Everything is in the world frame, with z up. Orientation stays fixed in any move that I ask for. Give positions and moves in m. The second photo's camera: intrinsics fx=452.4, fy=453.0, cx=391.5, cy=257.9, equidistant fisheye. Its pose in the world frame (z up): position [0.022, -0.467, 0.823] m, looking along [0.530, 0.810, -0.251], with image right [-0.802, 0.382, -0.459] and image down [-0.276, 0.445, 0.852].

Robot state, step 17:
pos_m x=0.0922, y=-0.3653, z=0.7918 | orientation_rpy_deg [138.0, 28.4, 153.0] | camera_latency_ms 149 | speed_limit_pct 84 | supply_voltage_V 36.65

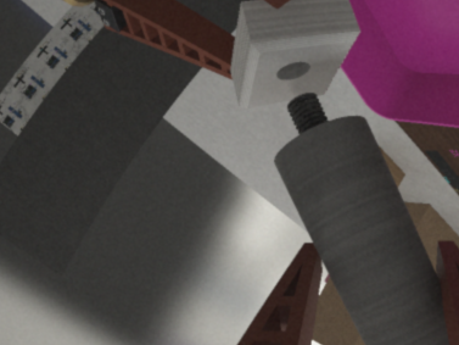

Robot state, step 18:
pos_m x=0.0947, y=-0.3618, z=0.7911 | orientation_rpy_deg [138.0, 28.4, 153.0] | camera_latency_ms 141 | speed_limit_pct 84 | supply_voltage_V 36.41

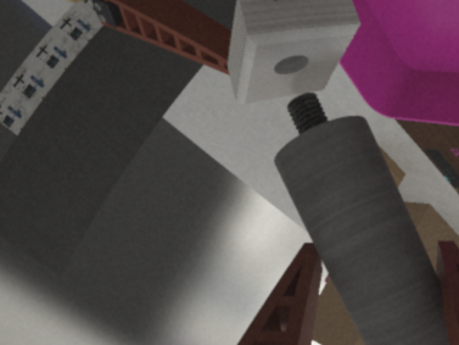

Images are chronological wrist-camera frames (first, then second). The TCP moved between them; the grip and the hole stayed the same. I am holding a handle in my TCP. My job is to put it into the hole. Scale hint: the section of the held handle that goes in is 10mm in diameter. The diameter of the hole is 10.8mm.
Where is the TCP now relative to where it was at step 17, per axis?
x=0.0025, y=0.0035, z=-0.0007
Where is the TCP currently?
x=0.0947, y=-0.3618, z=0.7911
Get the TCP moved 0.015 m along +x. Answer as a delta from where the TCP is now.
x=0.0150, y=0.0000, z=0.0000
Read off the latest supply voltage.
36.41 V
